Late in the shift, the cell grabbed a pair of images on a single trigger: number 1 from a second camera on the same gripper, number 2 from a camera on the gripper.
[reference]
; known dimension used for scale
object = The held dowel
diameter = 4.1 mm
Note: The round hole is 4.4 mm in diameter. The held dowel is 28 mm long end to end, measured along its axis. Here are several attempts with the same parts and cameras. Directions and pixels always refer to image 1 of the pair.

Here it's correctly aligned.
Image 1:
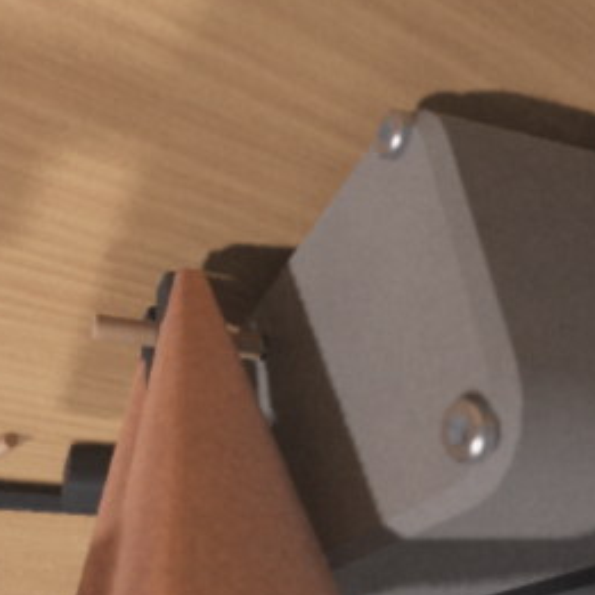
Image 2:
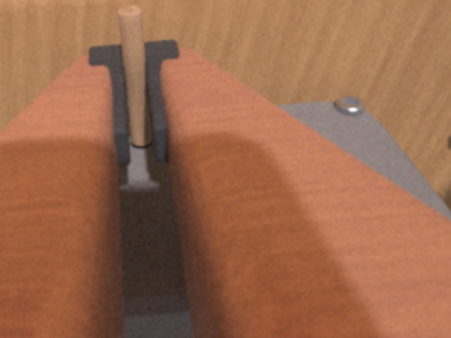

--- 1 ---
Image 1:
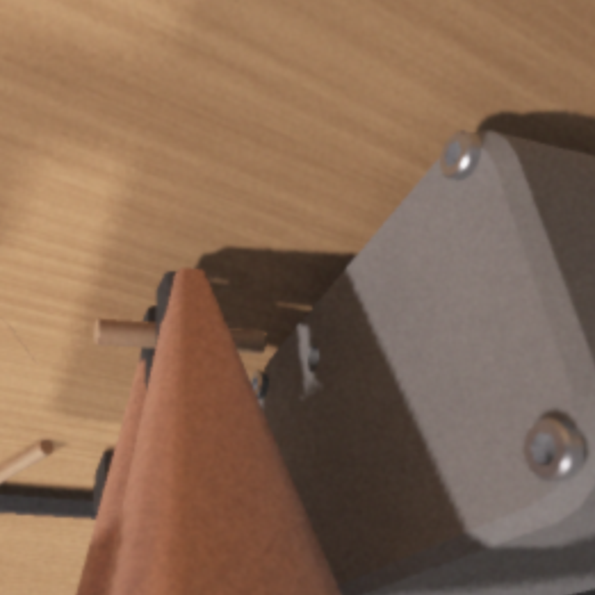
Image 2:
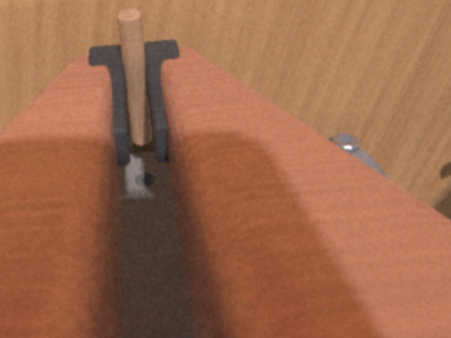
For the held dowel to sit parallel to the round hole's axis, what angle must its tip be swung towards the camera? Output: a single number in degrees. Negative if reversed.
1.0
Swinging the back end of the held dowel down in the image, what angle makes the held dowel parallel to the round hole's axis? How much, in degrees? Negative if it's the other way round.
-3.2
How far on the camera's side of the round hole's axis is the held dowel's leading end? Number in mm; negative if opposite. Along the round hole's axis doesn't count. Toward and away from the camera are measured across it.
-0.9

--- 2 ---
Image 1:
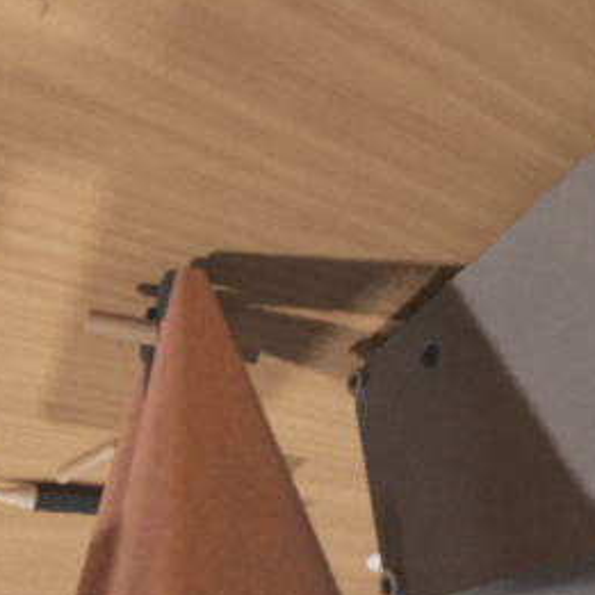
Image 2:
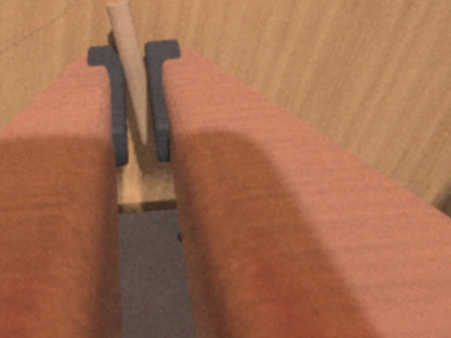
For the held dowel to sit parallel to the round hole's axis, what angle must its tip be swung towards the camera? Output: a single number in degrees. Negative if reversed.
-12.1
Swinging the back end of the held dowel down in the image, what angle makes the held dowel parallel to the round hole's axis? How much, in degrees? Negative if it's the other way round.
3.3
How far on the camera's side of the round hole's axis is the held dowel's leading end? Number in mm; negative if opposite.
-5.6

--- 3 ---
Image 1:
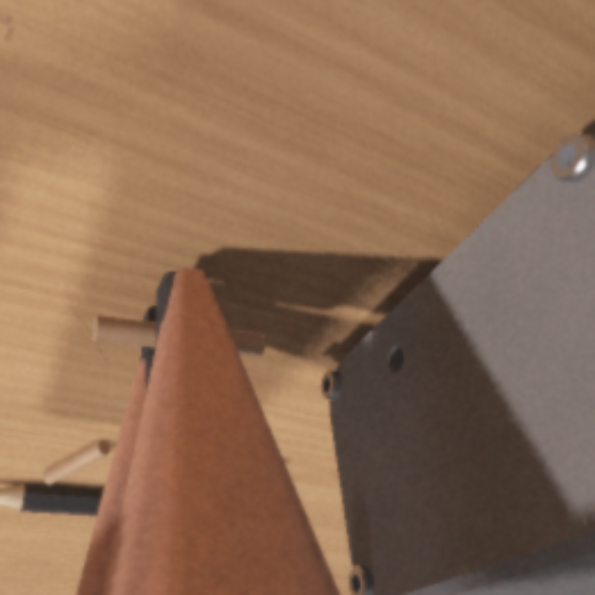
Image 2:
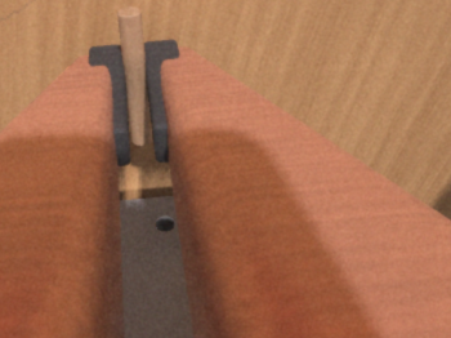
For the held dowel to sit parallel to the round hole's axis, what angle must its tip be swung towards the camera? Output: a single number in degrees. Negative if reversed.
0.2
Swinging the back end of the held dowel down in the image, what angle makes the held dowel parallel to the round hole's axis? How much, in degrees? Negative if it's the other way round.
-1.1
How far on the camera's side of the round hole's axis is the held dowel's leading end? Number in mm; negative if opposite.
-3.9

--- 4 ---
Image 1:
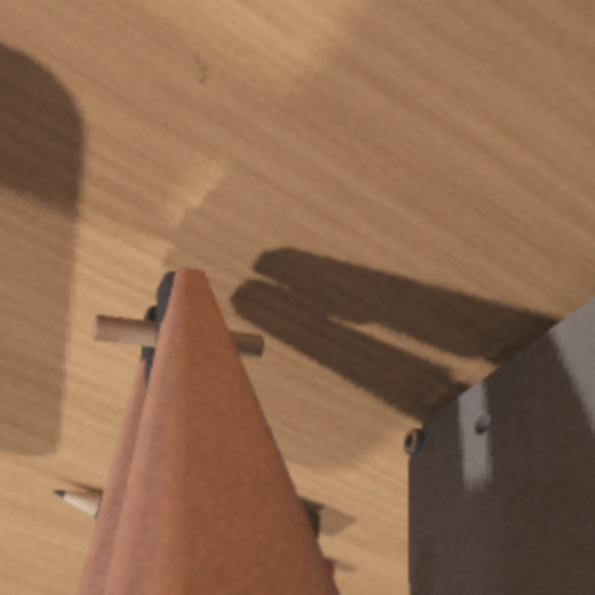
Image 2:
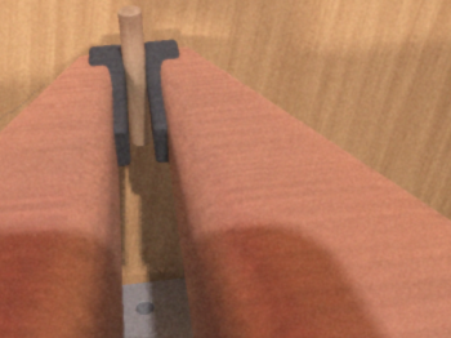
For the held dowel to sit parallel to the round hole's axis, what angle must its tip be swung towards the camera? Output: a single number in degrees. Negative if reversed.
7.7
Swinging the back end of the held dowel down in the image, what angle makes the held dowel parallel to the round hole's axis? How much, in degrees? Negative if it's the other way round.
-10.9
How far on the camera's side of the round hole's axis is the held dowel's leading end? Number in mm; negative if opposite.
3.4
